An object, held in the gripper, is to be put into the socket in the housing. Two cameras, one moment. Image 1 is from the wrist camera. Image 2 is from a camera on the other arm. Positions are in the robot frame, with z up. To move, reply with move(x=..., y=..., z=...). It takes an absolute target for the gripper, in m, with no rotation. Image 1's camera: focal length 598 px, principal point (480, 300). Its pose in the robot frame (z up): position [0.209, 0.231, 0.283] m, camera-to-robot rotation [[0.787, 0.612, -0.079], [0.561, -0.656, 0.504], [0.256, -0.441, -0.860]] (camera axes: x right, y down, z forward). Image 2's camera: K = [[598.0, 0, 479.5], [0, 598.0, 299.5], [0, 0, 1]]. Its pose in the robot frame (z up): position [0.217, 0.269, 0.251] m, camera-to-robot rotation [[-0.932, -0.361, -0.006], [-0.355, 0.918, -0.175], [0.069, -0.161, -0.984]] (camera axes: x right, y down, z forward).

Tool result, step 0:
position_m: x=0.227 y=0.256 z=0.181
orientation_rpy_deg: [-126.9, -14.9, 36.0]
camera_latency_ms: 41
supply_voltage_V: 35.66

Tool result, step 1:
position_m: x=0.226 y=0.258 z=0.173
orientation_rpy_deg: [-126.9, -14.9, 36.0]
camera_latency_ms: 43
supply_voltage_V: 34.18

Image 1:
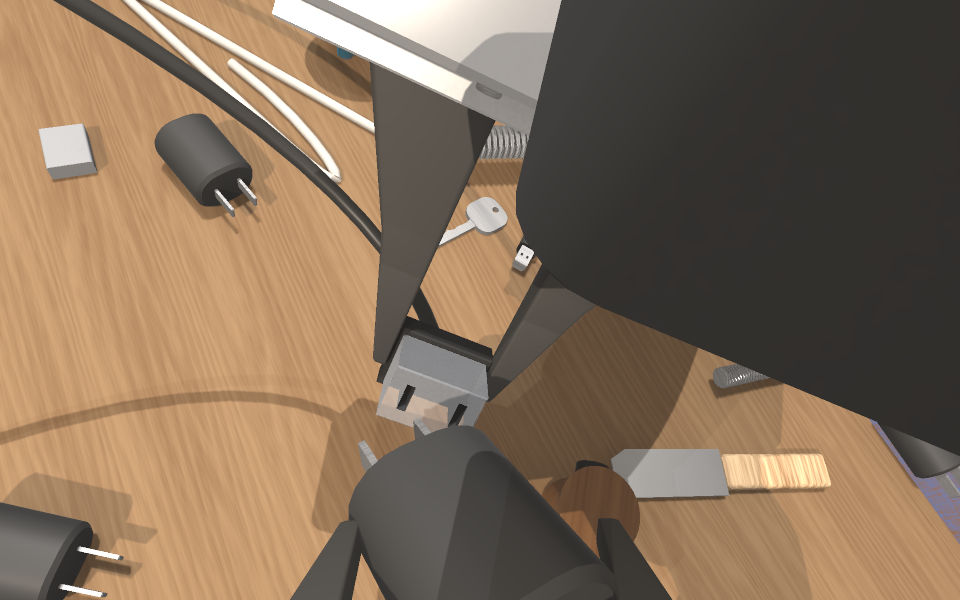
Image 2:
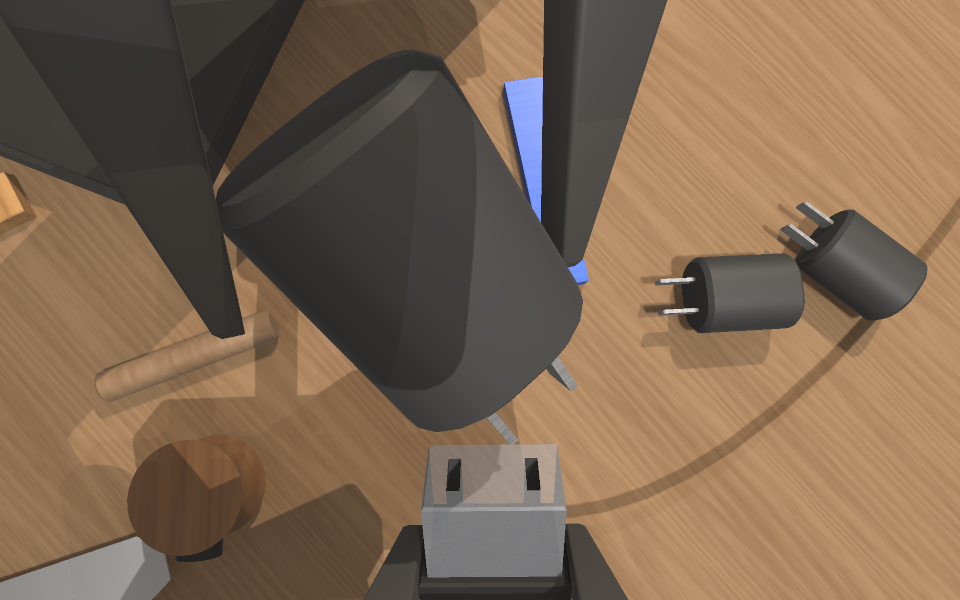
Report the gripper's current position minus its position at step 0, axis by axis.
x=-0.001 y=0.002 z=-0.008
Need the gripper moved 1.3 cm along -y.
move(x=0.226, y=0.245, z=0.173)
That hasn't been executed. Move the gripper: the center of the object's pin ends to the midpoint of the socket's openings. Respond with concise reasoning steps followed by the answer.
Now at x=0.226 y=0.258 z=0.173
Move by x=0.003 y=0.012 z=-0.002
x: 0.226 + 0.003 = 0.229
y: 0.258 + 0.012 = 0.270
z: 0.173 - 0.002 = 0.171
Answer: move(x=0.229, y=0.270, z=0.171)
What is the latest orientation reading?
[-126.9, -14.9, 36.0]
